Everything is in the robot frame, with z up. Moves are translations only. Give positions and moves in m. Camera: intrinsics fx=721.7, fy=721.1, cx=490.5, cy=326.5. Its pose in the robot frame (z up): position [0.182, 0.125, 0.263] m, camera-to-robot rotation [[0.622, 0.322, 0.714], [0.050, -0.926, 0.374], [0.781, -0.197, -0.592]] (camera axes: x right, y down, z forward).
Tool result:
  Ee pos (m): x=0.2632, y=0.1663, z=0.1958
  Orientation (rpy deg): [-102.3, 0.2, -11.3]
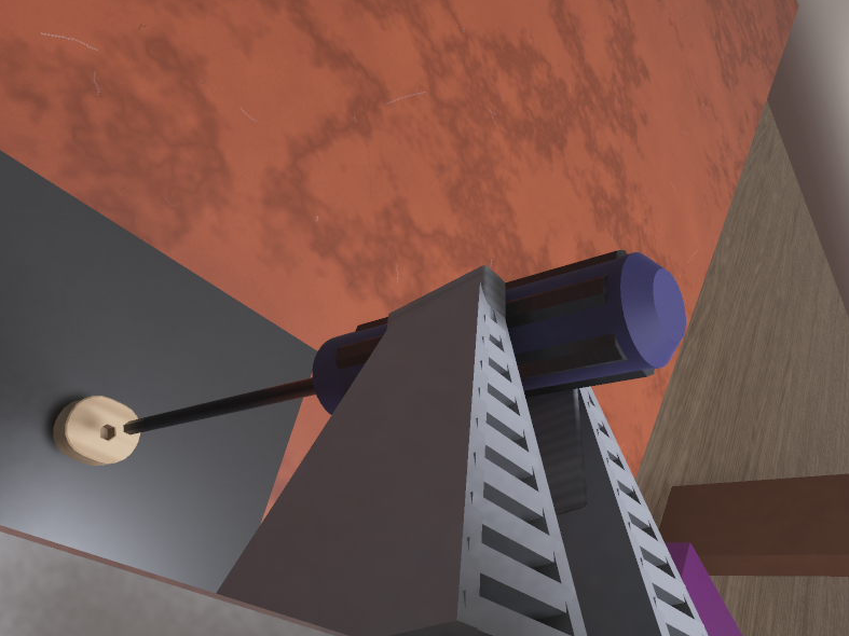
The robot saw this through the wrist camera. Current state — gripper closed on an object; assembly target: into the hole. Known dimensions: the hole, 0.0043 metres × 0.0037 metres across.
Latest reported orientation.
[-102.3, 0.2, -11.3]
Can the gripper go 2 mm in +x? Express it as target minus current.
x=0.0020, y=0.0000, z=0.0000
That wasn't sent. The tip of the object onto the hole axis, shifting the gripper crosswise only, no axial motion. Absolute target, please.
x=0.2633, y=0.1667, z=0.1958
